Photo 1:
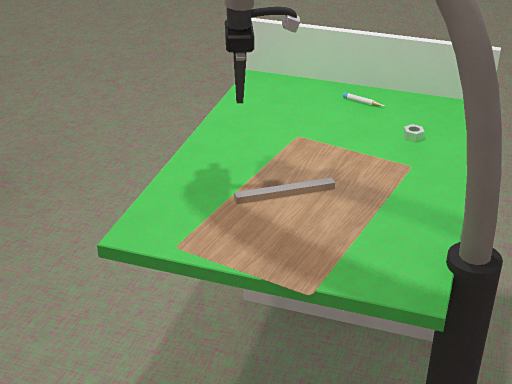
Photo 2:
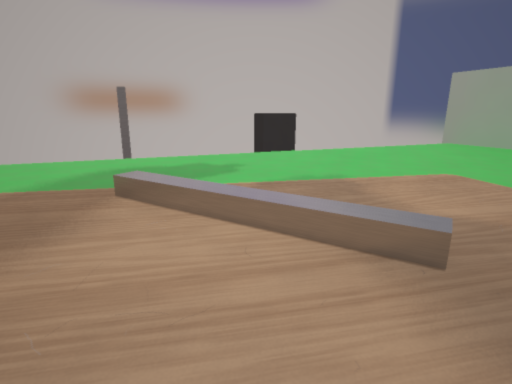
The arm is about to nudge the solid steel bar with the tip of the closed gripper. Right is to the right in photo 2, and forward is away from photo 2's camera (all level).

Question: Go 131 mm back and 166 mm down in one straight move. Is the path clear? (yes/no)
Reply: no
